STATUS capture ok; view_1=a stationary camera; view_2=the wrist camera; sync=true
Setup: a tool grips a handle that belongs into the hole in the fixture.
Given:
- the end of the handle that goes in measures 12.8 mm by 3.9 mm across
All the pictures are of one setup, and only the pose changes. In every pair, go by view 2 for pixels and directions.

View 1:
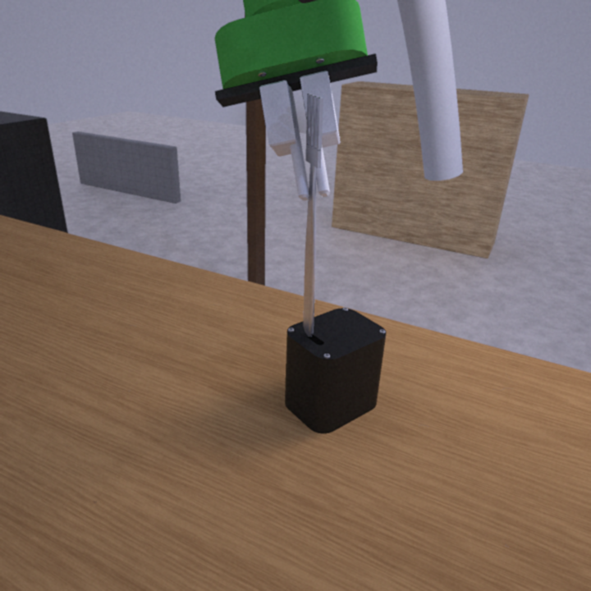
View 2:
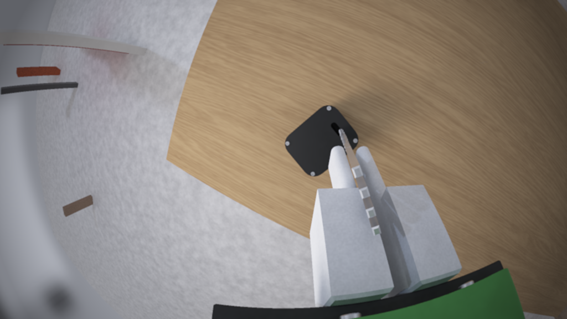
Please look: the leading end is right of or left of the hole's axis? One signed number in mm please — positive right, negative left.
+5
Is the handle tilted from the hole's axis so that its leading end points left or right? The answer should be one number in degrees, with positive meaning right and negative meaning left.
-1
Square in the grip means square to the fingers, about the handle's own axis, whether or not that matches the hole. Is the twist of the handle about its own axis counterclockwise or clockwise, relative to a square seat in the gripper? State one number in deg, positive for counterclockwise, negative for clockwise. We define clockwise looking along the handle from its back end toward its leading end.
+24
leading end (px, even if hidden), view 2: [342, 135]
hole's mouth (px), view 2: [337, 129]
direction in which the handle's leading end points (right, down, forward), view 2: [0.23, -0.21, 0.95]

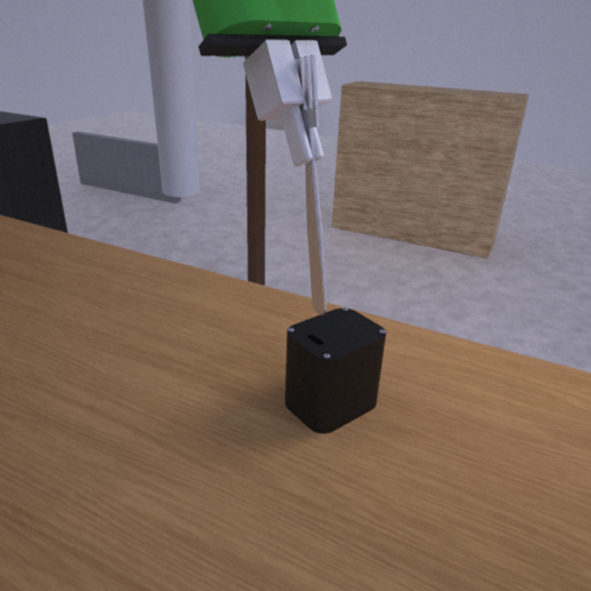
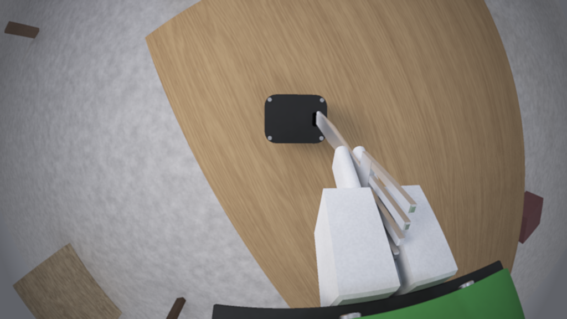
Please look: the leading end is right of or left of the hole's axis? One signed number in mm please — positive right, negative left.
-1
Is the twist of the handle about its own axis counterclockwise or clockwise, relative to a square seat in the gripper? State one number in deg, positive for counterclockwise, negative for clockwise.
0
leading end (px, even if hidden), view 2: [317, 117]
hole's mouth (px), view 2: [315, 119]
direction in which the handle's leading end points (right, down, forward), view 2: [0.00, -0.37, 0.93]

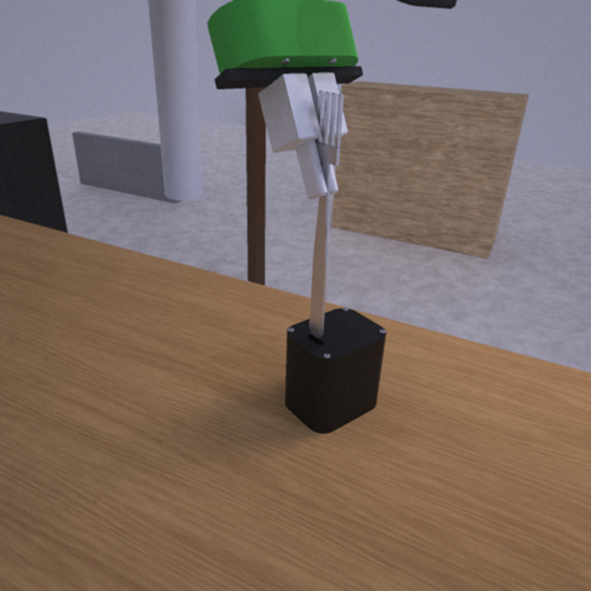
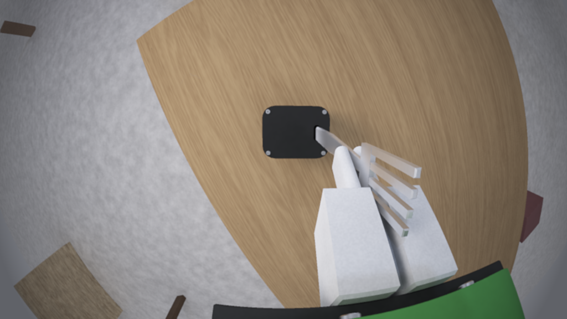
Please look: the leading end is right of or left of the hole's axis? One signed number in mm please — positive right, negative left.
0
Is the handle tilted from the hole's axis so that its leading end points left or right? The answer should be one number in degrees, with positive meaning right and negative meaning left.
0
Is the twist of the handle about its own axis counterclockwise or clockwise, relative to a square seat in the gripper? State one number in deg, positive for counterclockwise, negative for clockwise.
0
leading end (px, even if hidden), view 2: [317, 133]
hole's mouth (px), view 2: [316, 132]
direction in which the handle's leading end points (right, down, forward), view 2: [0.00, -0.22, 0.97]

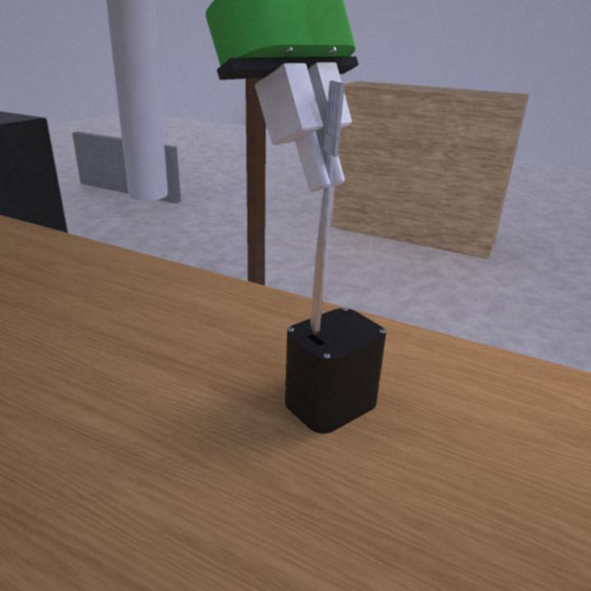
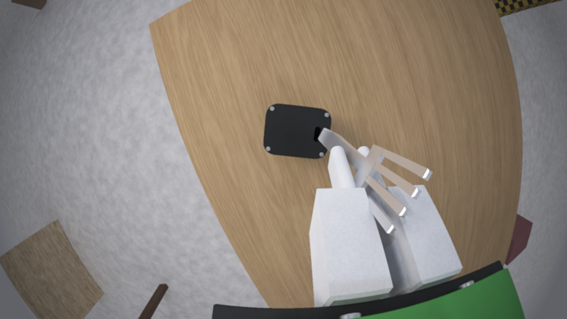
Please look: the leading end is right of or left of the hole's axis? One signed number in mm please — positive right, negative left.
+3
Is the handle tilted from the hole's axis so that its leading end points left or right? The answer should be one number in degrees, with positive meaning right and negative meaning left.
+2
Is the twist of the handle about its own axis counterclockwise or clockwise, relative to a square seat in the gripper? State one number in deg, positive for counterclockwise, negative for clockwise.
-28
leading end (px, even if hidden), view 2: [322, 134]
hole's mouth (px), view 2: [317, 134]
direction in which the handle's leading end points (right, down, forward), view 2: [0.03, -0.22, 0.98]
